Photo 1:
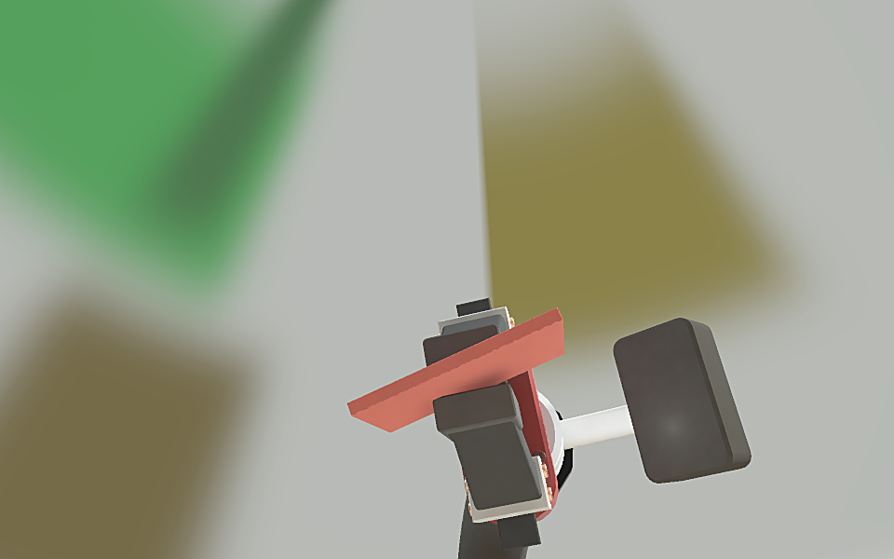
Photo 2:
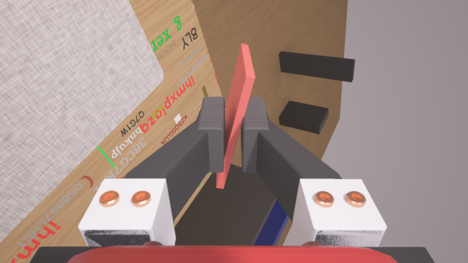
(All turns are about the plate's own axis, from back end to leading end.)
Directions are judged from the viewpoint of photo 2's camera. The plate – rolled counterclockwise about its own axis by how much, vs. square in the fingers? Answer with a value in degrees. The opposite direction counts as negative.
-13
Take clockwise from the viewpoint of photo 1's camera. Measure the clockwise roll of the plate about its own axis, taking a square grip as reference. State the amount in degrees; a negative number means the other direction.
-13
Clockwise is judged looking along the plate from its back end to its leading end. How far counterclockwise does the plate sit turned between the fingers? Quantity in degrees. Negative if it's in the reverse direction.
-13
